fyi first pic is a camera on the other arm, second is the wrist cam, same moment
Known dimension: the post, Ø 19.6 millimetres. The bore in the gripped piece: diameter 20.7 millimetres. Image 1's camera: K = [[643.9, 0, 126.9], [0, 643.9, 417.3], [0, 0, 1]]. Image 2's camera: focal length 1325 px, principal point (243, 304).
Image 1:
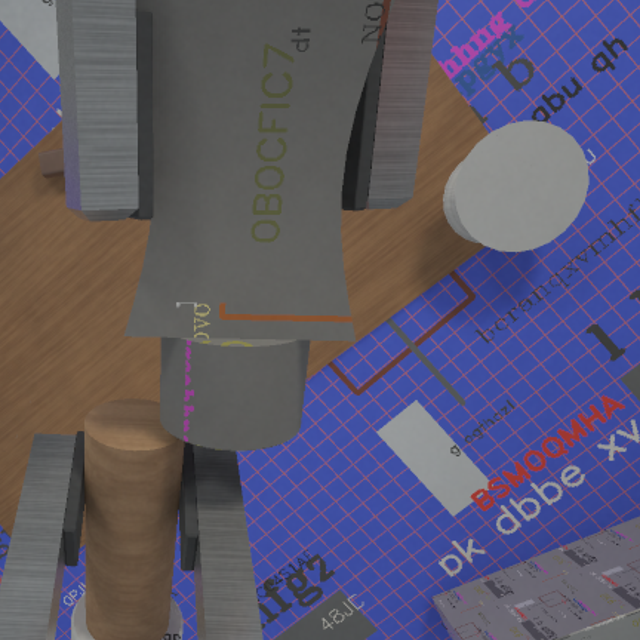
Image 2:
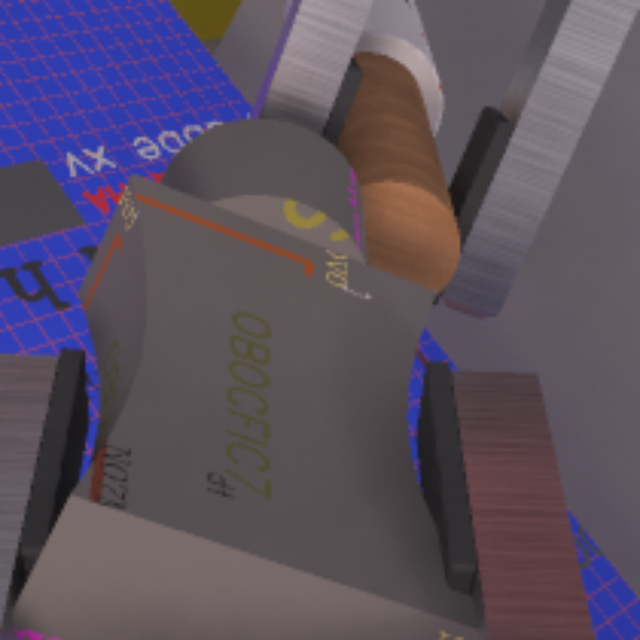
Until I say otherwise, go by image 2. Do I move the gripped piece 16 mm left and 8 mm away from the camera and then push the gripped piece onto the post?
Not yet. That move goes the wrong way. Swing the gripped piece's tail end 7° towards the camera, pivoting on its leading end. Shift the gripped piece 16 mm right and 8 mm away from the camera. Then slide it straight on.
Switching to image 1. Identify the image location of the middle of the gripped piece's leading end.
(229, 420)
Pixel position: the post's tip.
(135, 422)
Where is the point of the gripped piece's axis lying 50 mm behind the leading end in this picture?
(246, 133)
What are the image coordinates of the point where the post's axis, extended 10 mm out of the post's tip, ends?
(136, 376)
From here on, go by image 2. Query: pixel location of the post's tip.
(385, 250)
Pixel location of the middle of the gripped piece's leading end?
(259, 208)
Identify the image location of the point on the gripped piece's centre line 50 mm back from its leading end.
(250, 474)
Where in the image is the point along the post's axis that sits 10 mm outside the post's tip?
(391, 285)
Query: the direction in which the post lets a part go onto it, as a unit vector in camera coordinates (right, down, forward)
[0.03, -0.48, 0.88]
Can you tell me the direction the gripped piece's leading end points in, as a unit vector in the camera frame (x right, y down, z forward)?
[0.03, -0.58, 0.81]
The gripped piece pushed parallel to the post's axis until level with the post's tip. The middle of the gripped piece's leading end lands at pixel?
(259, 203)
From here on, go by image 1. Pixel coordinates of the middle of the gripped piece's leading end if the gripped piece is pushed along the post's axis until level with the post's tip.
(228, 427)
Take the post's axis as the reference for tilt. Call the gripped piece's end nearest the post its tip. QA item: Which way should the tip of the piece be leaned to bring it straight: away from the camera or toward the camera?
The tip should be leaned 6° away from the camera.
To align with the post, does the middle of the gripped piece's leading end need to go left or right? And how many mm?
Left, 18 mm
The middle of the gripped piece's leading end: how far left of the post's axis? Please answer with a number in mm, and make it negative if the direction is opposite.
-18
